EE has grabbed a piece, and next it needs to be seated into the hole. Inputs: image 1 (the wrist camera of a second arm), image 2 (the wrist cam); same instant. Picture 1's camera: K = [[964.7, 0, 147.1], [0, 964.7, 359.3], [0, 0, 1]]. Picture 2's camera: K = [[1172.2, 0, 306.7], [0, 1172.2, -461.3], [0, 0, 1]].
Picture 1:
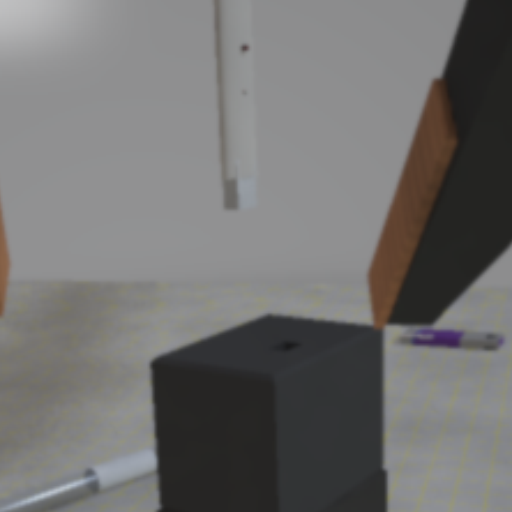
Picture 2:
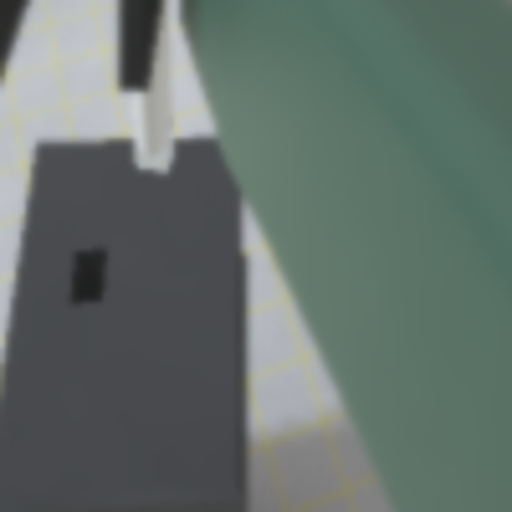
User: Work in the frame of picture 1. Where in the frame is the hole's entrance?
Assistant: [285, 346]
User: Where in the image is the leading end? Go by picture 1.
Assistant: [240, 208]
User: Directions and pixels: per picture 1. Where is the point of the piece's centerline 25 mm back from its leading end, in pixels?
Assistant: [234, 41]
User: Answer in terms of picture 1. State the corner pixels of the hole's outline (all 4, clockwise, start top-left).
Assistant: [267, 349], [285, 341], [302, 343], [285, 351]
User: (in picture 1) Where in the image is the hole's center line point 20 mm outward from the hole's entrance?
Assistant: [281, 220]
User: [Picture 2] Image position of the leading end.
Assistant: [156, 146]
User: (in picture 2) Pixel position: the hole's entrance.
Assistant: [88, 275]
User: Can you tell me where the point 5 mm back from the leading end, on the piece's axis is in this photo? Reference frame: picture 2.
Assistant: [154, 113]
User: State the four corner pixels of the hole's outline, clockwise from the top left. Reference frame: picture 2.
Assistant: [75, 250], [107, 249], [102, 302], [69, 303]
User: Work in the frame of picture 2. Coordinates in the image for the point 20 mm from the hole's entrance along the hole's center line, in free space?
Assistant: [74, 160]
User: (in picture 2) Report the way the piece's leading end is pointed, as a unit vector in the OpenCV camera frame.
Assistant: [-0.03, 0.86, 0.51]
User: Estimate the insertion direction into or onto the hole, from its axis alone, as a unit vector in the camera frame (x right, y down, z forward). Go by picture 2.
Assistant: [-0.03, 0.86, 0.51]
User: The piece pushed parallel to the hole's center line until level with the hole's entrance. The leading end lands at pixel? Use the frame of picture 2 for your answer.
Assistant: [163, 272]
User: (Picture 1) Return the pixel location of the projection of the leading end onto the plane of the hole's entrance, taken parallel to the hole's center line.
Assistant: [245, 341]
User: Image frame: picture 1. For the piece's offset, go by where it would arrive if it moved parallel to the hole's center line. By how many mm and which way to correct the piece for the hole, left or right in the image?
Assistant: 6 mm right
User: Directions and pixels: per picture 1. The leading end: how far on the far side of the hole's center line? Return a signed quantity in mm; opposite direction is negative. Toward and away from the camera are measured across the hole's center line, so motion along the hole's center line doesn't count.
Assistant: 4
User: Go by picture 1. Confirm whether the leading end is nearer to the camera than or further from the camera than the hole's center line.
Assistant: further
